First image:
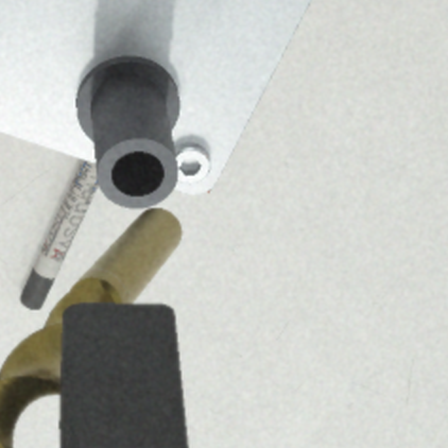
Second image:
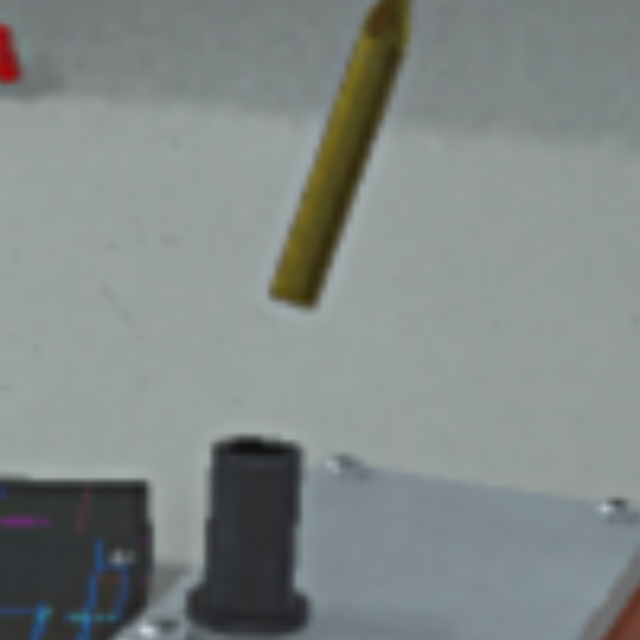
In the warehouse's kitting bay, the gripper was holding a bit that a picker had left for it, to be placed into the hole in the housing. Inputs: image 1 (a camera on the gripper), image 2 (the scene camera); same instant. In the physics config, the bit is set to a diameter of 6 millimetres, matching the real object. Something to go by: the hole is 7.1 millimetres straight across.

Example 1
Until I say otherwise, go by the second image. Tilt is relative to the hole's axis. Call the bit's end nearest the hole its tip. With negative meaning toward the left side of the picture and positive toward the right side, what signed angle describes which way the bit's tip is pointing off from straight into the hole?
-15°
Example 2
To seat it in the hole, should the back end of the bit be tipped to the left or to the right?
left
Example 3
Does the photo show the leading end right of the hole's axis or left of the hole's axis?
right
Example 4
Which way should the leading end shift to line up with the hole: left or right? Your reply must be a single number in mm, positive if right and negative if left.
-3
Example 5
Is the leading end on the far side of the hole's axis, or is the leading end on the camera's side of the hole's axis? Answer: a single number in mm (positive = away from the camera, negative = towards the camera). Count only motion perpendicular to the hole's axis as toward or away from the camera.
-1
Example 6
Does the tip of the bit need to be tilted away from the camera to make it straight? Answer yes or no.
yes
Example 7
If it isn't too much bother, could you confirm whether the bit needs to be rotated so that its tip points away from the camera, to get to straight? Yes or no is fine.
Yes
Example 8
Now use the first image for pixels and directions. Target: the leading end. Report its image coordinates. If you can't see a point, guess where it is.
(158, 230)
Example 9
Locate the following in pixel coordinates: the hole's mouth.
(137, 174)
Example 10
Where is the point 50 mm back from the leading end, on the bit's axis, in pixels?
(41, 366)
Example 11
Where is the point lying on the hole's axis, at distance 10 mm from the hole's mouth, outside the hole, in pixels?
(143, 214)
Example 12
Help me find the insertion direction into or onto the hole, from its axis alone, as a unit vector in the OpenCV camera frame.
[0.03, -0.47, 0.88]
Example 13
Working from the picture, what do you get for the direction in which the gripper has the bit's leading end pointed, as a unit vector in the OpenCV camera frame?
[0.33, -0.17, 0.93]
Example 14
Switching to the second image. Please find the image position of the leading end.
(290, 304)
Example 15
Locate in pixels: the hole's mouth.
(257, 449)
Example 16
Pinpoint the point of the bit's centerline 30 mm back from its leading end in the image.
(378, 53)
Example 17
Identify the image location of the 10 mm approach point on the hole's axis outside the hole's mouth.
(263, 366)
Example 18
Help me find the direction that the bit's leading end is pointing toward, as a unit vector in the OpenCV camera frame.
[-0.33, 0.94, 0.04]
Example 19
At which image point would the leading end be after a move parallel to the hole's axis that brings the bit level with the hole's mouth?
(280, 453)
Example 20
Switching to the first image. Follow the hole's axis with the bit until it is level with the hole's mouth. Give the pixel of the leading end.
(147, 157)
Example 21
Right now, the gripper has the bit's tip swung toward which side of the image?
Right
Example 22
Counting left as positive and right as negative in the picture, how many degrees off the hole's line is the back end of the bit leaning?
15°
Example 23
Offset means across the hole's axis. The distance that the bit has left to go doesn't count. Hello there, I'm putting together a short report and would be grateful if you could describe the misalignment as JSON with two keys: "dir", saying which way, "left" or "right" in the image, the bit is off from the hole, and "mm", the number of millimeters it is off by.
{"dir": "right", "mm": 2}
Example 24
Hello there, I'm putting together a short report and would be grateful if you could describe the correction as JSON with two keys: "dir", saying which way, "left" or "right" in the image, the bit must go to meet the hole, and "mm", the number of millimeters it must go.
{"dir": "left", "mm": 2}
